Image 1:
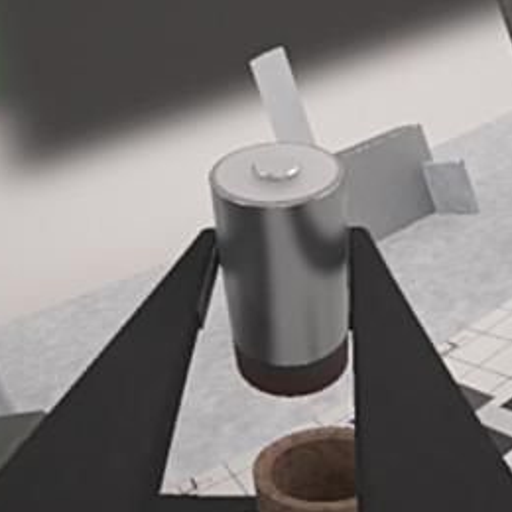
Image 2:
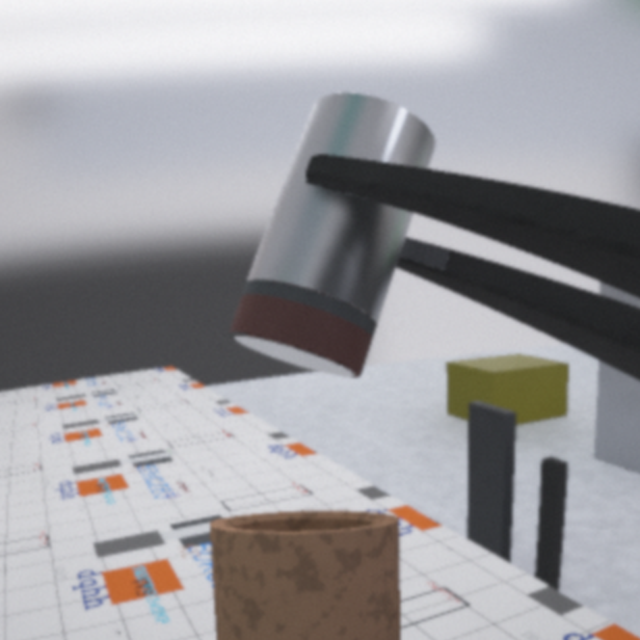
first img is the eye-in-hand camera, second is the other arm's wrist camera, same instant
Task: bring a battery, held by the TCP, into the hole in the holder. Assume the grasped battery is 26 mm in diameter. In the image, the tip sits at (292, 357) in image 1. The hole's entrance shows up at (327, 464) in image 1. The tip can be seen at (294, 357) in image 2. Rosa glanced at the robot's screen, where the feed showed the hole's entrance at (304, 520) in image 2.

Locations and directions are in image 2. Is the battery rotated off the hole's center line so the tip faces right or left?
left
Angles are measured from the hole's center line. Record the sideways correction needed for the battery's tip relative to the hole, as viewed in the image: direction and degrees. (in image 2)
Right, 19°
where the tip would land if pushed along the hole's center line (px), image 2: (298, 524)
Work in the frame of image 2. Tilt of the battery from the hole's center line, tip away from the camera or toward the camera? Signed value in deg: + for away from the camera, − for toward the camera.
0
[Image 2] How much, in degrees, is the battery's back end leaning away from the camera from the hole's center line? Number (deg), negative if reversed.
0
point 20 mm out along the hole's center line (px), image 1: (320, 398)
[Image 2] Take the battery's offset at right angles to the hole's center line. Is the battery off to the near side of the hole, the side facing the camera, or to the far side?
near
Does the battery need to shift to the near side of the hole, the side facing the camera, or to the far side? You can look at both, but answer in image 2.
far
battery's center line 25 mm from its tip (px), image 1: (284, 274)
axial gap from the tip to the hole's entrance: 31.1 mm
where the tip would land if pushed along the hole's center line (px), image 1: (304, 464)
